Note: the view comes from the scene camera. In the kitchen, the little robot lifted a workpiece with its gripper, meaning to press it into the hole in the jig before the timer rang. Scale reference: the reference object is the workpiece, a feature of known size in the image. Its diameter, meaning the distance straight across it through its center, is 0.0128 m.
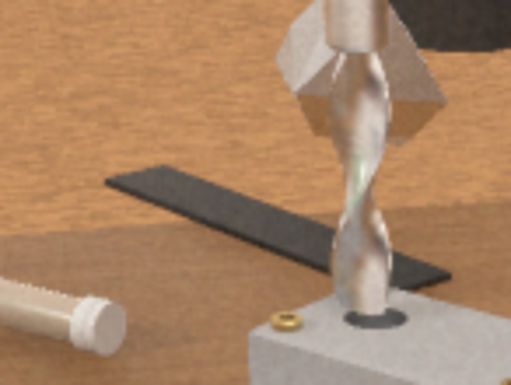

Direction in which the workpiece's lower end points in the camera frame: [0.02, 0.94, 0.33]
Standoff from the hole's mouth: 1.7 mm
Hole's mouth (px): [375, 318]

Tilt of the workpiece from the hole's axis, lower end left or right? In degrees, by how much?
Right, 1 degree

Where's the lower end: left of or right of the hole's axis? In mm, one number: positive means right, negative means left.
-2.9
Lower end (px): [361, 307]
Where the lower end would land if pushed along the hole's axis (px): [361, 315]
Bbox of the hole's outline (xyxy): [343, 306, 407, 329]
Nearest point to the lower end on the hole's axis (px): [375, 310]
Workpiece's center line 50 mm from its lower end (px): [357, 66]
